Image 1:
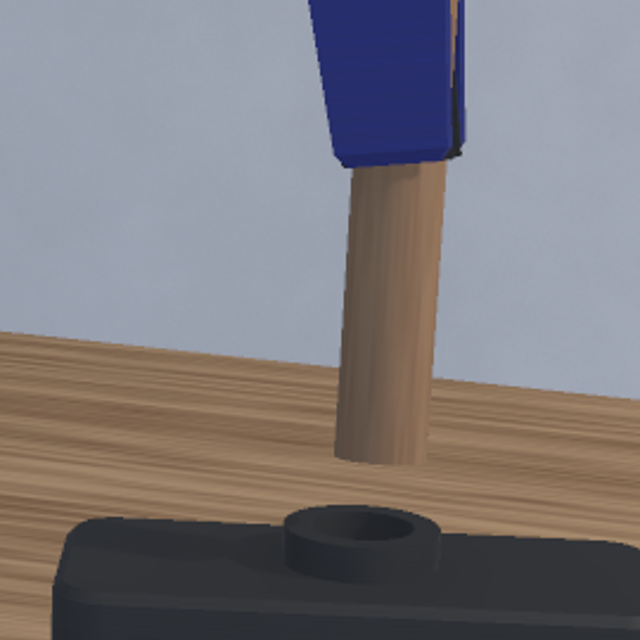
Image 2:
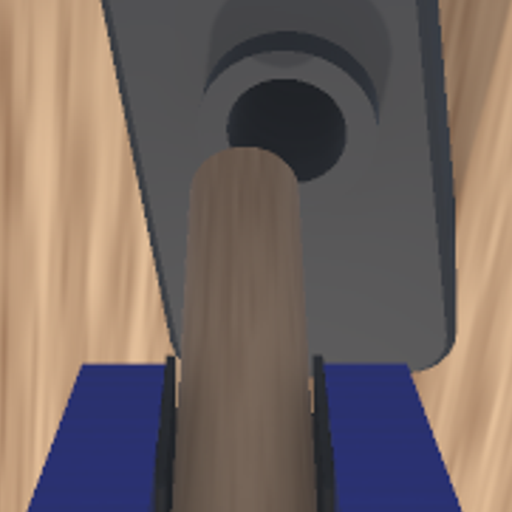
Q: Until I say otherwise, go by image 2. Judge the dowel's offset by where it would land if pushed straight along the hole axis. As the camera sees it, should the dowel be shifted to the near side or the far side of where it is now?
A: the near side
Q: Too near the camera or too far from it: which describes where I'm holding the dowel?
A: Too far from it.
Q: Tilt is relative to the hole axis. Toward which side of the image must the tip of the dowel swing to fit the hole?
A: Right
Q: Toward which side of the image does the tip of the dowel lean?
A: Left
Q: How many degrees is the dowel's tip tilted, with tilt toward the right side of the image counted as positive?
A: -6°
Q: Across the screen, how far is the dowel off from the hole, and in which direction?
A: 2.8 mm to the left
